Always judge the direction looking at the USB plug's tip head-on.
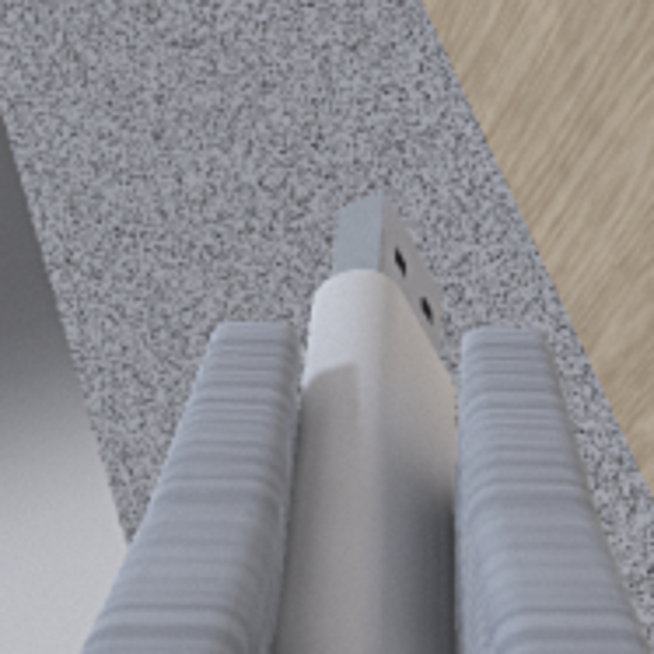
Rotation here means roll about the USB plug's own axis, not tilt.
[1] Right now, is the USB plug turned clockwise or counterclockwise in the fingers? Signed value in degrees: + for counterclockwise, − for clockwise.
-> -27
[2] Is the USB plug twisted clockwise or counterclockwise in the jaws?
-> clockwise
